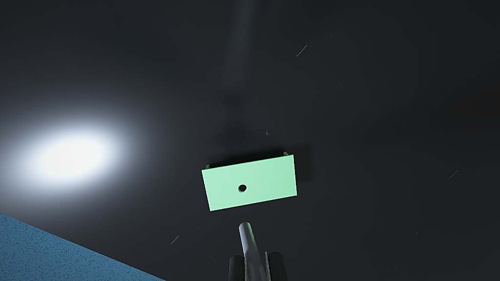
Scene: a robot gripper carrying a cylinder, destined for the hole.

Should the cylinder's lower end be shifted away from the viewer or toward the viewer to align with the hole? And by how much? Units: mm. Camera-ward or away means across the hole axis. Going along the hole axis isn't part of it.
14.9 mm away
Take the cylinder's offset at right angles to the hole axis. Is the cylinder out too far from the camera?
No
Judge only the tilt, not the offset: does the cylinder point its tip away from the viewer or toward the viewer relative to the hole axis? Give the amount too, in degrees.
4° away
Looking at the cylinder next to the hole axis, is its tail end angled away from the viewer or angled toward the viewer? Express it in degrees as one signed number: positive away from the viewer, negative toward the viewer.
-4
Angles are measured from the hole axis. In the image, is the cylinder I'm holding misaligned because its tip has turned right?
No
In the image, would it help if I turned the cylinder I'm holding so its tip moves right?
Yes
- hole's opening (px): (242, 188)
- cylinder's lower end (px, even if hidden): (244, 227)
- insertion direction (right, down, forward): [-0.10, -0.22, 0.97]
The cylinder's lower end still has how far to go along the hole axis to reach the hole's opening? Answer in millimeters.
Unclear at this size: probably 68 to 92 mm. A closer look would help.
